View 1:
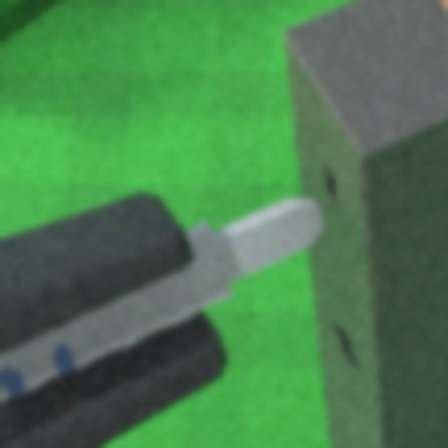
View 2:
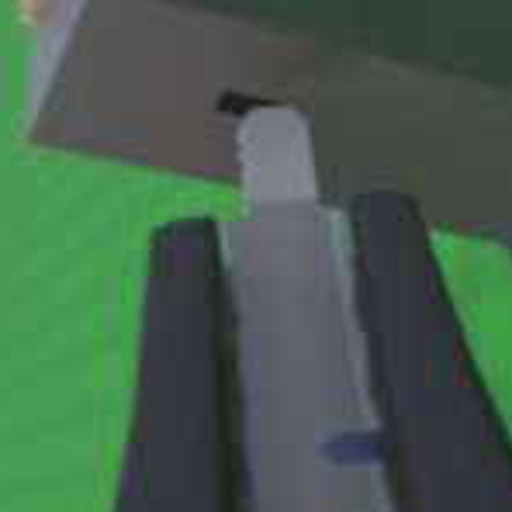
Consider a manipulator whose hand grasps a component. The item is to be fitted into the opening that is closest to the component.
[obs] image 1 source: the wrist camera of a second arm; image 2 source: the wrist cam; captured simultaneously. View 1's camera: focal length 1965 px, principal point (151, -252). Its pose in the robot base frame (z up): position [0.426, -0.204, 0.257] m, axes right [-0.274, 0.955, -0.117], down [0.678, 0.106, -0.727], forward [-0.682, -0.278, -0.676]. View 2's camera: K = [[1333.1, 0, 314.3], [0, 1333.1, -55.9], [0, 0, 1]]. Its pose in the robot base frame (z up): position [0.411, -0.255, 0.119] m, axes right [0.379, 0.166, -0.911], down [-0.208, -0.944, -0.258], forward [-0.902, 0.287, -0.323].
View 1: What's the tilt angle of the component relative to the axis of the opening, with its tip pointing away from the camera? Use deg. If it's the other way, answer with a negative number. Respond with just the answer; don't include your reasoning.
0
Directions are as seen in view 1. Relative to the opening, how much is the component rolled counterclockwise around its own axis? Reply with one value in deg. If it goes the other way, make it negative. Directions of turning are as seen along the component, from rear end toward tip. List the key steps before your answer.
Across its tip, its midline runs from (315, 202) to (322, 224)
Matched to the opening, that would run from (318, 206) to (319, 221)
So it's rolled about 24° counterclockwise
Answer: 24
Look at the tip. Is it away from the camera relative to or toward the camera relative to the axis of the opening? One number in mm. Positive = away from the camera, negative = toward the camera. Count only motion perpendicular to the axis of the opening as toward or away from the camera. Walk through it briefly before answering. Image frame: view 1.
View 1: tip at (319, 213), opening at (331, 185)
View 2: tip at (270, 112), opening at (251, 107)
Let g be the gap along the axis, d the offset away from view 1's camera, and s the offset downward in view 1
s ≈ 2.1 mm
In view 1 it looks 2.3 mm out along the axis: 0.98 g + 0.22 d = 2.3
In view 2 it looks 1.3 mm across the axis (right is positive): 0.52 d + 0.85 s = 1.3
Solving: g = 2.6 mm, d = -0.9 mm
Answer: -0.9
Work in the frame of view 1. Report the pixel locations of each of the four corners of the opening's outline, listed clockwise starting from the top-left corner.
(324, 162), (334, 178), (337, 208), (327, 192)
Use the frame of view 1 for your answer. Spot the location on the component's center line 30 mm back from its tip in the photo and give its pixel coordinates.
(45, 337)
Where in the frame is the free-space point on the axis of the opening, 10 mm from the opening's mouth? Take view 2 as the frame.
(262, 205)
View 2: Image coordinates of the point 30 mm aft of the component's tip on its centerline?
(316, 479)
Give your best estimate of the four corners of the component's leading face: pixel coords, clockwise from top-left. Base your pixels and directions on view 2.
(251, 108), (288, 105), (288, 115), (252, 118)
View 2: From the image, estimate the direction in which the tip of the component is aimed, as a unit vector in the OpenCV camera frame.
[-0.11, -0.59, 0.80]
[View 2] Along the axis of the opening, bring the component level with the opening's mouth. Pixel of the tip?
(267, 89)
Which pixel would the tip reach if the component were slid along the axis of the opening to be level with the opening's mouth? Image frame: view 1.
(341, 203)
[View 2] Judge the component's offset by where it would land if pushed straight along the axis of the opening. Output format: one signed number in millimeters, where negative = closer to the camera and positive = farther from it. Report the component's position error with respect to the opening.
-1.7
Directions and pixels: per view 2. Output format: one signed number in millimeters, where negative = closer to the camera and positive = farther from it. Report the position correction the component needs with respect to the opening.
1.7
